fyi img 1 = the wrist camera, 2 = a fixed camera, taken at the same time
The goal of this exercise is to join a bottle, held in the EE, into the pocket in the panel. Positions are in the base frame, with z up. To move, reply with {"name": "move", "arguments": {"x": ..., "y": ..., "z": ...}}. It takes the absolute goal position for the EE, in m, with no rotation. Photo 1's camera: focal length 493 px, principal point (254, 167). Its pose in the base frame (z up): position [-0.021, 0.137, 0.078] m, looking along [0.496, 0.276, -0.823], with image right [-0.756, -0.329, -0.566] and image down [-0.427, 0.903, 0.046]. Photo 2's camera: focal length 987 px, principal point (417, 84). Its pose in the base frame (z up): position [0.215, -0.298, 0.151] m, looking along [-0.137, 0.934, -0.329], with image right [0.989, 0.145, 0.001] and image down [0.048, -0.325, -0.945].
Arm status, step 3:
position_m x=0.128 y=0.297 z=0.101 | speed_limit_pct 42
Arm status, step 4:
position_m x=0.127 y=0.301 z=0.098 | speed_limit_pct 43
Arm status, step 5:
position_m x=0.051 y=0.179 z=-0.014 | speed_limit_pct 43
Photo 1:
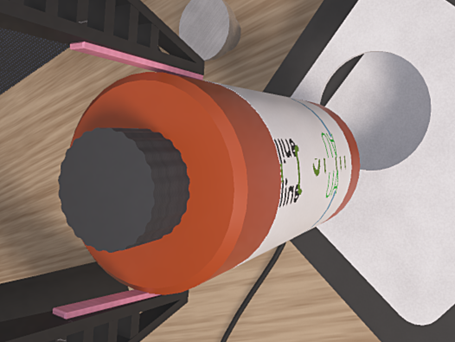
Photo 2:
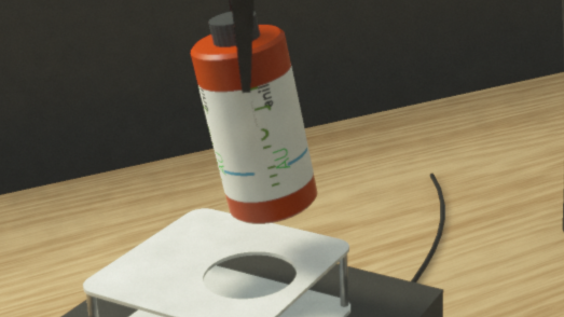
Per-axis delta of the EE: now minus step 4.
x=-0.076 y=-0.122 z=-0.112

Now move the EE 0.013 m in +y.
{"name": "move", "arguments": {"x": 0.051, "y": 0.192, "z": -0.014}}

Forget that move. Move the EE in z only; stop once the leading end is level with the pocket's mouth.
{"name": "move", "arguments": {"x": 0.051, "y": 0.179, "z": -0.044}}

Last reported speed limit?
43%
